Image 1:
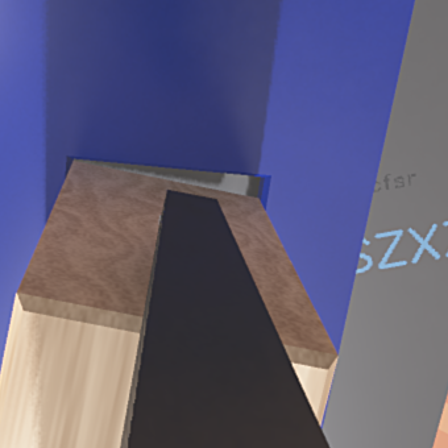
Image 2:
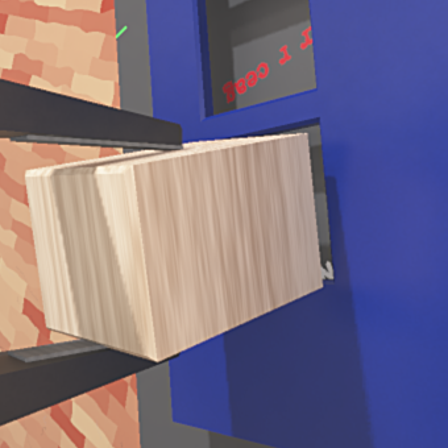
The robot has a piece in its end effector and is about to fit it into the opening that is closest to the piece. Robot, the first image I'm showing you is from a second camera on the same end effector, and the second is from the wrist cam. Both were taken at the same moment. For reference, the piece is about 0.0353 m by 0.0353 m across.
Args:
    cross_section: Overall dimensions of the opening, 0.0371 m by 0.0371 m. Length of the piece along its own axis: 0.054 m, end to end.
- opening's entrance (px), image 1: (158, 255)
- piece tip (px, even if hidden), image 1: (147, 265)
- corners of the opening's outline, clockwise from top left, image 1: (71, 161), (265, 179), (238, 342), (59, 326)
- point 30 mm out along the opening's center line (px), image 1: (158, 367)
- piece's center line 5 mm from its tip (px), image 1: (147, 277)
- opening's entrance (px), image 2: (261, 206)
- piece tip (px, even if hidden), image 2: (256, 208)
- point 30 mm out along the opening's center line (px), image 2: (175, 207)
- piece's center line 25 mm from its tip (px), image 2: (186, 228)
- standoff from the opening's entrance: 4.7 mm
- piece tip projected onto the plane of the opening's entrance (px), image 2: (268, 208)
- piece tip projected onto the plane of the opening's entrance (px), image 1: (147, 252)
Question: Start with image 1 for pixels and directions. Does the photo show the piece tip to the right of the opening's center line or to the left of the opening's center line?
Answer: left
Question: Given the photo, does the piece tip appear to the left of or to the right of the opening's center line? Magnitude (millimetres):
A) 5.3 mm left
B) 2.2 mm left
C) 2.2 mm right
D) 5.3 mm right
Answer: B
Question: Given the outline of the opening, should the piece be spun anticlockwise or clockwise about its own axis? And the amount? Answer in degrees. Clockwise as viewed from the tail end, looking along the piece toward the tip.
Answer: 6.0° anticlockwise
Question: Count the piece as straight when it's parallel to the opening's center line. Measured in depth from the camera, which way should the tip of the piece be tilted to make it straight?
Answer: Toward the camera
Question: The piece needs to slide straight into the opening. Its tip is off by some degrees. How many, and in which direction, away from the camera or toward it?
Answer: 9.9 degrees, away from the camera.
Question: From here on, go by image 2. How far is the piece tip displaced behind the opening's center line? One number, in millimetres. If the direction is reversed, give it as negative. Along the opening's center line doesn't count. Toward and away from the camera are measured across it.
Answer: -2.3
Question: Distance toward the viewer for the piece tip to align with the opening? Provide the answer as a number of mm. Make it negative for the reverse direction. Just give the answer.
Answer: -2.3
